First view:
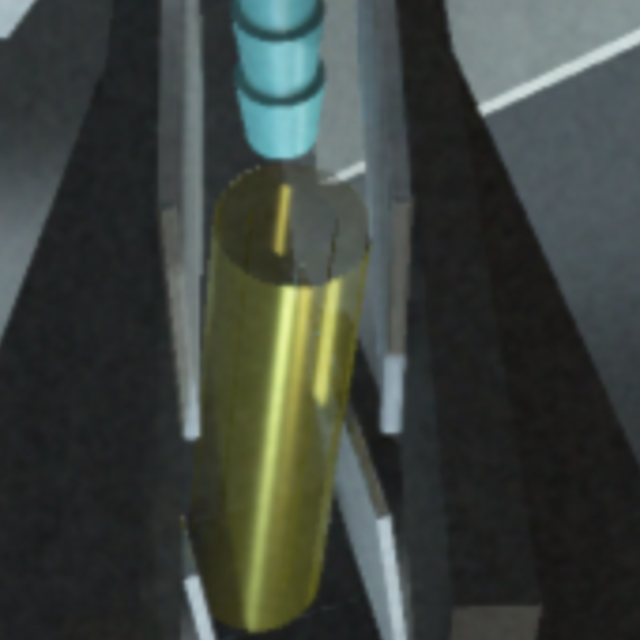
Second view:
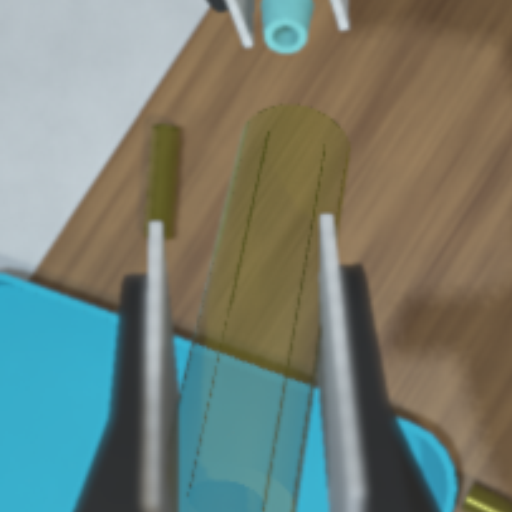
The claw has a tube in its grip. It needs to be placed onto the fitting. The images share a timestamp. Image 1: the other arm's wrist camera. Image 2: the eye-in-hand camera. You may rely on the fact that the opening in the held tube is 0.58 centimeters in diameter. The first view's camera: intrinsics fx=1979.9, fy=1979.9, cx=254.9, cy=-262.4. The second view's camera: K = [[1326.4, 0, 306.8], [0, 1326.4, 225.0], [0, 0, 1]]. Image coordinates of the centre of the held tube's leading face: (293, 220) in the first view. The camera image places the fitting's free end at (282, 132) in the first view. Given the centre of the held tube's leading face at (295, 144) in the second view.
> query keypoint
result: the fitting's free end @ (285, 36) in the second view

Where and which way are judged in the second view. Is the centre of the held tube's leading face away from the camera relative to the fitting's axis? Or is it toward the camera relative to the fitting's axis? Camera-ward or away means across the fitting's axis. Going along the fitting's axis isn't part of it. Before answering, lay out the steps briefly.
The second view: leading end at (295, 144), fitting at (285, 36)
The first view: leading end at (293, 220), fitting at (282, 132)
Let g be the gap along the axis, d the offset away from the second view's camera, and s the offset to the right in the second view
s ≈ 1.5 mm
In the second view it looks 10.0 mm out along the axis: 0.61 g + 0.79 d - 0.01 s = 10.0
In the first view it looks 5.7 mm out along the axis: 0.67 g - 0.71 d - 0.21 s = 5.7
Solving: g = 12.3 mm, d = 3.2 mm
Answer: away

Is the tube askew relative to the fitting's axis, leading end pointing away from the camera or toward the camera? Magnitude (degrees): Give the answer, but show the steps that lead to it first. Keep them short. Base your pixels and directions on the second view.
If it were straight, the tube would be seen about 42° from end-on
It's seen about 43° from end-on
Its back end leans 43 - 42 = 1° away from the camera, so its leading end points toward the camera
Answer: toward, 1 deg

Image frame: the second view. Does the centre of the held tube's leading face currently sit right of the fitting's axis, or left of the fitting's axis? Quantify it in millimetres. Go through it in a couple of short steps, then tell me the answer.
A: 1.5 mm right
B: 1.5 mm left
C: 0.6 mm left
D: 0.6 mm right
Leading end at (295, 144), fitting at (285, 36)
Gap along the axis ≈ 12.4 mm
Pushed straight on, it lands at (299, 62)
Its miss has a component of 15.2 px right
Scale that way ≈ 9.99 px/mm
Offset = 15.2 / 9.99 = 1.5 mm
Answer: A
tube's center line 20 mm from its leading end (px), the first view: (271, 409)
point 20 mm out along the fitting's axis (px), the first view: (288, 337)
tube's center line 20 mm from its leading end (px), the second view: (264, 303)
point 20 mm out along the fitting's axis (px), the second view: (277, 175)
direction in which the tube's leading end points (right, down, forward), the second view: [0.12, -0.71, 0.69]
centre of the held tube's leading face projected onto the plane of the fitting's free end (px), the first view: (289, 89)
